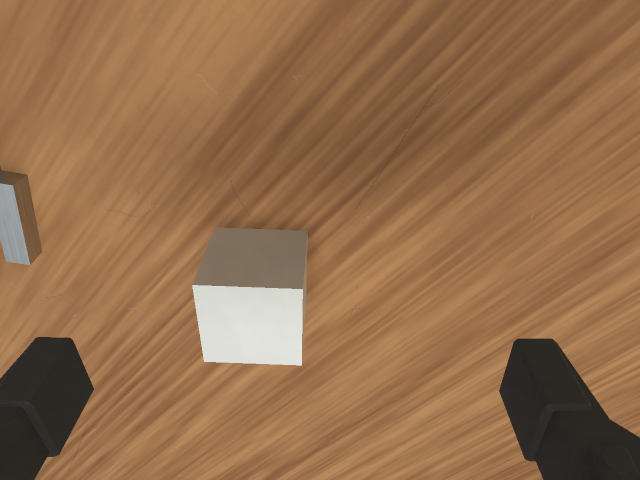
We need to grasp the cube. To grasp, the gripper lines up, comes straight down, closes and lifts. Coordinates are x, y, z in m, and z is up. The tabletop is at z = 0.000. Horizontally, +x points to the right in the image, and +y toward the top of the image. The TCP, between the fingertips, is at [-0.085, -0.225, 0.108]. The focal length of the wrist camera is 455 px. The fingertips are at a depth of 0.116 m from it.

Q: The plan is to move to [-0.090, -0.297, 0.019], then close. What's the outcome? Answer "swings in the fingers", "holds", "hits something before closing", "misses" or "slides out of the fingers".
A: slides out of the fingers

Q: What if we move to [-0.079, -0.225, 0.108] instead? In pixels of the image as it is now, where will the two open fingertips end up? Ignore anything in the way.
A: [106, 364] and [528, 366]

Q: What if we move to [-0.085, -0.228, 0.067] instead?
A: [143, 276] and [463, 276]

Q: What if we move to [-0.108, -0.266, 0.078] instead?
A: [92, 377] and [389, 379]

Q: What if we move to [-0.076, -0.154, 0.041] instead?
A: [149, 22] and [515, 16]
